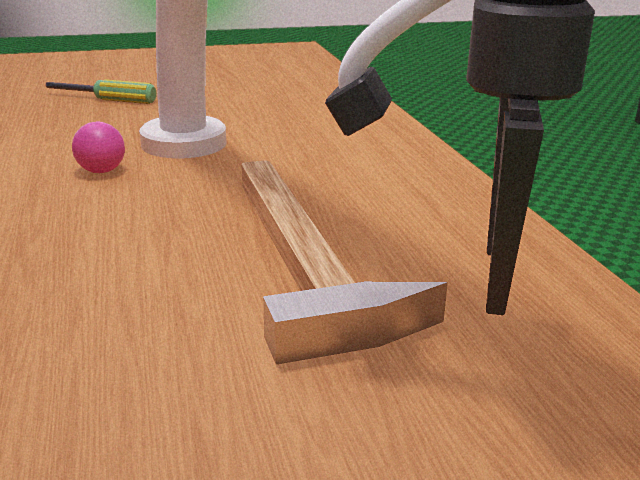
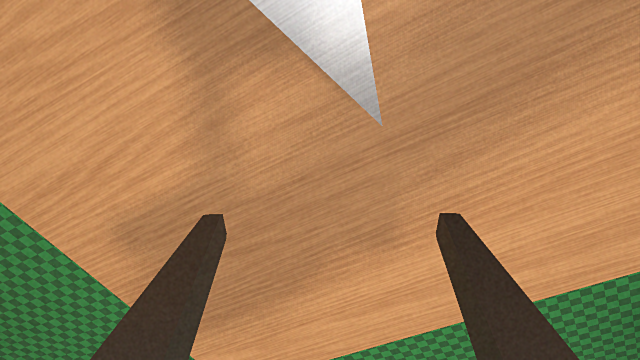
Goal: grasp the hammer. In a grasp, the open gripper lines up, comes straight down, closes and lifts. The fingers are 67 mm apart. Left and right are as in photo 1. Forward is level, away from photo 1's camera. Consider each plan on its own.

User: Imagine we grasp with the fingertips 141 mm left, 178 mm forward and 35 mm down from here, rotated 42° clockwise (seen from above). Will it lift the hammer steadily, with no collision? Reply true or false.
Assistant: false

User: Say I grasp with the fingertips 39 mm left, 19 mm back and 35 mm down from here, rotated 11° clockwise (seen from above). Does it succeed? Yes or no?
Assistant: No
